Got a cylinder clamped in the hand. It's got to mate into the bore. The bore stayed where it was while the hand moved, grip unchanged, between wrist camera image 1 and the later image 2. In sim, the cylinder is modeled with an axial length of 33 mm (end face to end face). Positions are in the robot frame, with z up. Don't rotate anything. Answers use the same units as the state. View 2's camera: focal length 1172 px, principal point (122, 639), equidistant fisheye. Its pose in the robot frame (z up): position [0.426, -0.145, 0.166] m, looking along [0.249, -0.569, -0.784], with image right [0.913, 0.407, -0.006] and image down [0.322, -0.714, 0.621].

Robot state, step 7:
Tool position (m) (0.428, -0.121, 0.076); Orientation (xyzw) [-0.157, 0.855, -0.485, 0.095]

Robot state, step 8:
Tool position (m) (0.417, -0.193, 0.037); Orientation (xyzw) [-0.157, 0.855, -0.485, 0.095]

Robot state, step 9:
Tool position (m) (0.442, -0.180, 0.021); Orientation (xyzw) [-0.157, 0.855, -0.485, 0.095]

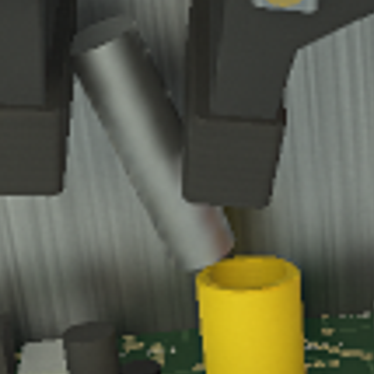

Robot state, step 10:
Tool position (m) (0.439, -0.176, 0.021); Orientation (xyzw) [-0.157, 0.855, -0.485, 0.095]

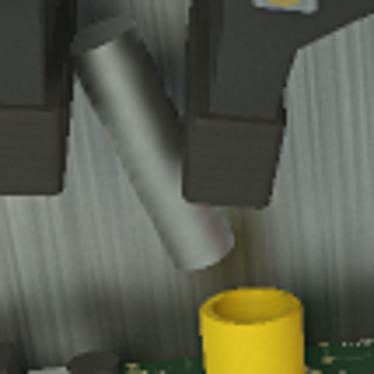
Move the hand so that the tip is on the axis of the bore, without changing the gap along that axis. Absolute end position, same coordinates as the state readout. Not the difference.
(0.444, -0.173, 0.022)
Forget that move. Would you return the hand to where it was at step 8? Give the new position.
(0.417, -0.193, 0.037)
